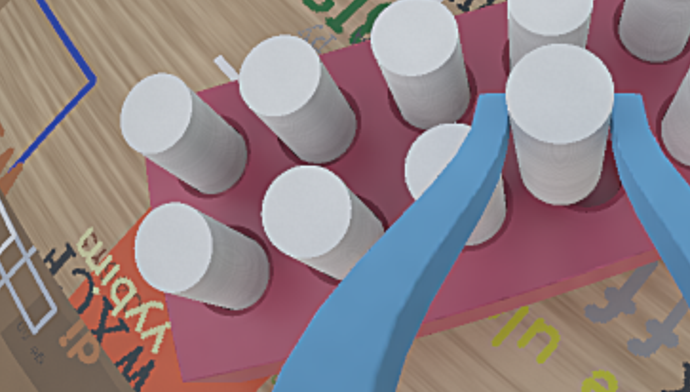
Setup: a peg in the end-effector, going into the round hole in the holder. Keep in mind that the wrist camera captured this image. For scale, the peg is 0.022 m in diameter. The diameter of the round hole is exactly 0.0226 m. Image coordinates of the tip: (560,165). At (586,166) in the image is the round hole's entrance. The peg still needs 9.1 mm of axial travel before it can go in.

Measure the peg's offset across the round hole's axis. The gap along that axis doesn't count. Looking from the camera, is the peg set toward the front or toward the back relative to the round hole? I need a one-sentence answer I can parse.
It is set toward the front.
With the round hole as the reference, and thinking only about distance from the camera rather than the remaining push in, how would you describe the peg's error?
Closer to the camera than the target
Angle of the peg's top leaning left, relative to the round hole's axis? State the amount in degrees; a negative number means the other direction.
2.9
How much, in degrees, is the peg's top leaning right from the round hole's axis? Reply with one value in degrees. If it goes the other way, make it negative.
-2.9
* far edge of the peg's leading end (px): (569,128)
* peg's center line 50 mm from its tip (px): (559,92)
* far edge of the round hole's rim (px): (594,130)
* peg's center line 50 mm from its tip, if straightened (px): (571,96)
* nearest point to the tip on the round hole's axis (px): (589,157)
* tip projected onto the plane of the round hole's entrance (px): (559,174)
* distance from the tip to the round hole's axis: 8.1 mm
